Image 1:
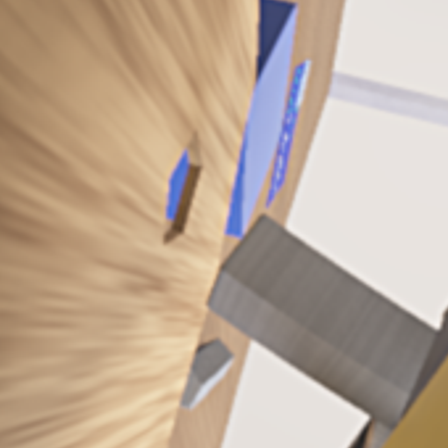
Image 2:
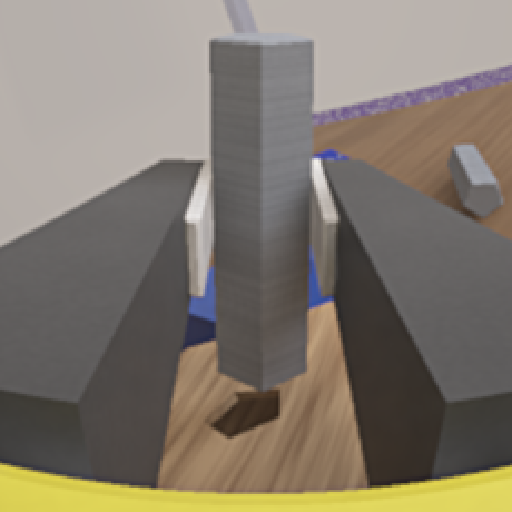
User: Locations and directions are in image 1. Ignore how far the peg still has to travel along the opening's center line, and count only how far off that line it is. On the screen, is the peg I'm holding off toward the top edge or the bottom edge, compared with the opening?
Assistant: bottom
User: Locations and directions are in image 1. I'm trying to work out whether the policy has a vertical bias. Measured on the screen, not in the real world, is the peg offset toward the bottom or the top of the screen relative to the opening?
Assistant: Bottom
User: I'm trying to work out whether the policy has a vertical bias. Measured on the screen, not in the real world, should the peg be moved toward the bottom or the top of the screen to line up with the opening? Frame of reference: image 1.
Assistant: Top
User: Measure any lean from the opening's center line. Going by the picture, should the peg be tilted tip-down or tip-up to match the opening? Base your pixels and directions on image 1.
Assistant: tip-down
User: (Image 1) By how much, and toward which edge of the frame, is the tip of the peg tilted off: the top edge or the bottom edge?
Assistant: 20.7° toward the top edge
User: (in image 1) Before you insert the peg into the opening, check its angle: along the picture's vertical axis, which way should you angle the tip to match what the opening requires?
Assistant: Down
